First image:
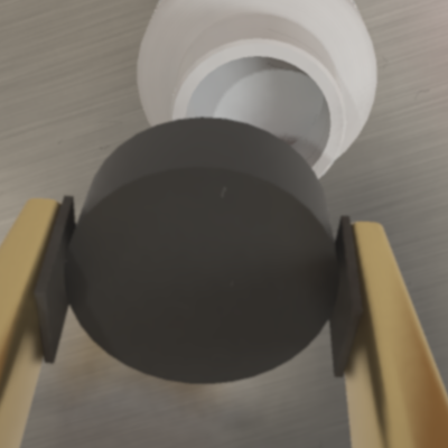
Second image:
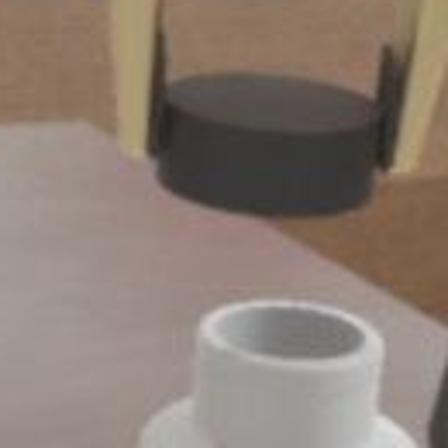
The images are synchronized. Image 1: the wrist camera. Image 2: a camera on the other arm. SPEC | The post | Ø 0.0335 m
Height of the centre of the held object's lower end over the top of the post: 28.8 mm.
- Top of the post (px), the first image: [258, 125]
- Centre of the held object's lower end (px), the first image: [208, 225]
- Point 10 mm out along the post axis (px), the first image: [258, 149]
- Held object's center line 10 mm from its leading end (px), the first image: [205, 264]
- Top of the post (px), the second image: [290, 332]
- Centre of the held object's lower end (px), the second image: [264, 183]
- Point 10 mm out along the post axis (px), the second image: [294, 279]
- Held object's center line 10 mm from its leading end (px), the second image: [269, 128]
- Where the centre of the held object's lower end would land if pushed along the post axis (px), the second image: [251, 340]
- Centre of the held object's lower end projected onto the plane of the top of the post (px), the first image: [217, 145]
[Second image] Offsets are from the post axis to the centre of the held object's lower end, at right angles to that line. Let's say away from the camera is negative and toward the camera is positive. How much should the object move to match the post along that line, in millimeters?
-5.7 mm
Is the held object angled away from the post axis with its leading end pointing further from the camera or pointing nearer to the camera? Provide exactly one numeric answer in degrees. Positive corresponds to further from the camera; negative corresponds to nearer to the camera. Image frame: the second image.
2
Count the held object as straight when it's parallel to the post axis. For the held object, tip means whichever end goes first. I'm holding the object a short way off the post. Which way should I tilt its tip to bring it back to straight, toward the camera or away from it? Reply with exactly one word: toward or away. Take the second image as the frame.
toward
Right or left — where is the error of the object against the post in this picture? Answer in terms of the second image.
Left
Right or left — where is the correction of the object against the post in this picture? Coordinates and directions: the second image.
Right
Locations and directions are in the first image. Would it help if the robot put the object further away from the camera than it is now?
No
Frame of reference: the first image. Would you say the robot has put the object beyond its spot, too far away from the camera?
Yes
